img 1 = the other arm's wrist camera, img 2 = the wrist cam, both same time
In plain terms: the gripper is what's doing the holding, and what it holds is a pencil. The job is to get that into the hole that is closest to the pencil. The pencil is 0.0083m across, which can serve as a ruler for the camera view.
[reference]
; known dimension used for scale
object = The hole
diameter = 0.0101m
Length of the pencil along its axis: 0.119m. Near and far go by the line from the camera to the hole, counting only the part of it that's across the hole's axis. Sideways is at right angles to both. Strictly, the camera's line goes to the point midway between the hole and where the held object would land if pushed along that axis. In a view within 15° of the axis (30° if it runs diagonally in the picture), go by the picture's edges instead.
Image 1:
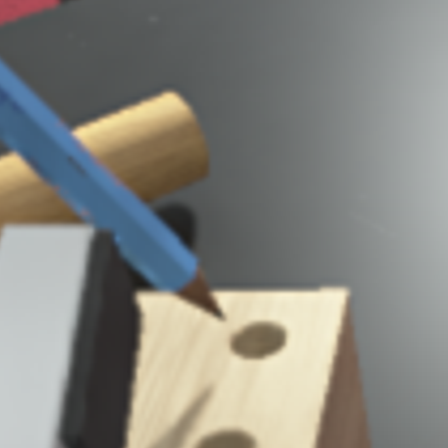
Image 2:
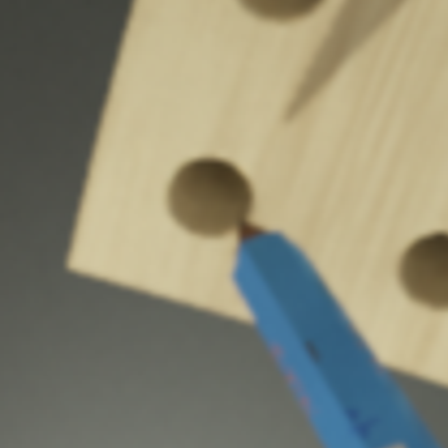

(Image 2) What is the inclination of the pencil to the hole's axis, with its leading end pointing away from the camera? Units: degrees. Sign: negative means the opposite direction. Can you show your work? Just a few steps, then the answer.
Leading end at (241, 223)
30 mm back along its center line: (308, 329)
If it were straight, that would be at (172, 360)
The difference has a component of 69.9 px nearer to the camera
At about 8.76 px/mm, that's 69.9 / 8.76 = 8.0 mm
Its tail end leans asin(8.0 / 30) = 15° that way, so its leading end points further from the camera
Final answer: 15

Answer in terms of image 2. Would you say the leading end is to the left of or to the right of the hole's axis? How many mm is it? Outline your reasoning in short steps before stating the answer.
Leading end at (241, 223), hole at (209, 196)
Gap along the axis ≈ 5.7 mm
Pushed straight in, it lands at (253, 201)
Its miss has a component of 40.3 px to the right
Scale that way ≈ 8.54 px/mm
Offset = 40.3 / 8.54 = 4.7 mm
Final answer: 4.7 mm right

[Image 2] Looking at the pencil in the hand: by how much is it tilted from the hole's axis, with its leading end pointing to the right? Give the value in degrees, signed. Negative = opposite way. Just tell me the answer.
-20

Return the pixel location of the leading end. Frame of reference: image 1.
(223, 319)

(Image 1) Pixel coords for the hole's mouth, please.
(258, 340)

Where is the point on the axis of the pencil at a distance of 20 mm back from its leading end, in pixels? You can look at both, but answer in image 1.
(152, 248)

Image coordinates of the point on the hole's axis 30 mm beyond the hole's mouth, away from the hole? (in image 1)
(226, 198)

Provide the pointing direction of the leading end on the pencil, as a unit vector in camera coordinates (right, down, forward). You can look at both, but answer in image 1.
[0.50, 0.58, 0.64]

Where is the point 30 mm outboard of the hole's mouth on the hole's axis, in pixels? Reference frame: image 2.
(137, 324)

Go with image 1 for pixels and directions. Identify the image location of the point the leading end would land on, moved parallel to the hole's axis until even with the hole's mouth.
(230, 344)

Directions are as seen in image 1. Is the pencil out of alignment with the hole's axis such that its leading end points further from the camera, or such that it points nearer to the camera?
further

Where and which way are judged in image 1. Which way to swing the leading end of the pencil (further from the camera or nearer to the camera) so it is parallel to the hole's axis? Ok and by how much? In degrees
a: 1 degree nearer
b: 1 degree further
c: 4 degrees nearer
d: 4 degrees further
c
